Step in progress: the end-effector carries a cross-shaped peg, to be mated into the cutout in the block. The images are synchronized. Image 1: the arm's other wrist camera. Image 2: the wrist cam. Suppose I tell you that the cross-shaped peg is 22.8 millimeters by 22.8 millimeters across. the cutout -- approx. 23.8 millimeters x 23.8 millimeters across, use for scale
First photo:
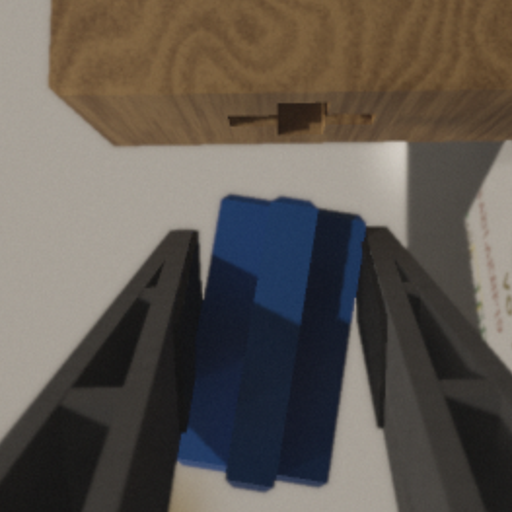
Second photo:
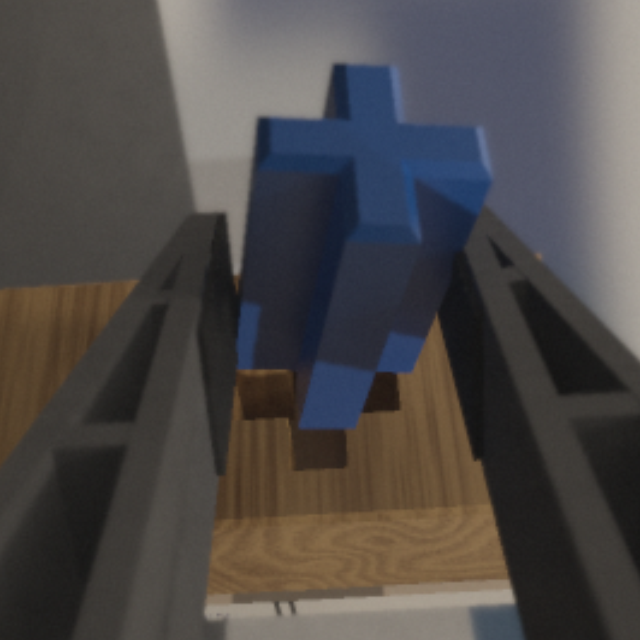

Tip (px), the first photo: (294, 205)
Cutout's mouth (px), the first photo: (301, 120)
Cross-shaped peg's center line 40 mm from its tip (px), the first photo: (252, 466)
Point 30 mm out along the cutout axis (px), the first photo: (305, 306)
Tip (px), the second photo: (321, 351)
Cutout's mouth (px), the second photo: (314, 390)
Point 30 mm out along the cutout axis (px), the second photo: (300, 274)
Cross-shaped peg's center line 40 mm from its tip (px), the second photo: (374, 146)
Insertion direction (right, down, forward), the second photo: [0.07, 0.58, 0.81]
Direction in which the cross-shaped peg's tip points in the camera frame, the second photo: [-0.11, 0.59, 0.80]
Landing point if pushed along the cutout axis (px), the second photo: (326, 400)
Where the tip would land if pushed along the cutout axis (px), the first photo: (292, 118)

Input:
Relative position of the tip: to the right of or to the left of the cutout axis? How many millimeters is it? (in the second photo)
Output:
Right, 1 mm

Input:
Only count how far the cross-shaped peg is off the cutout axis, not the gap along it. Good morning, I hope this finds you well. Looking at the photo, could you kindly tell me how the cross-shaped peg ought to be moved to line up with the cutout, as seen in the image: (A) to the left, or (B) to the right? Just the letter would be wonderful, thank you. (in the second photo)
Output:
A

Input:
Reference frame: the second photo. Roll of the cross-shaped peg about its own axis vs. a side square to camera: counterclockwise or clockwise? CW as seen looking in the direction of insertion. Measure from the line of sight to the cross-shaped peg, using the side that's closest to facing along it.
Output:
Counterclockwise

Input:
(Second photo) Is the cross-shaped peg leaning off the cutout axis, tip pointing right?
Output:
No

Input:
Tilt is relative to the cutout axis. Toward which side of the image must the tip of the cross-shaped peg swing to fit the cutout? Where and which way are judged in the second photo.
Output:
Right

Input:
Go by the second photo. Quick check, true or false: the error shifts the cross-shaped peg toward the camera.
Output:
True

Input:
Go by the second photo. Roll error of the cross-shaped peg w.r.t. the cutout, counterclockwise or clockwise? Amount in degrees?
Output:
0°

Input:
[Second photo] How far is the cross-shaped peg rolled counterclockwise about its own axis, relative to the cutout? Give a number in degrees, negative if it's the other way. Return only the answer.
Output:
0
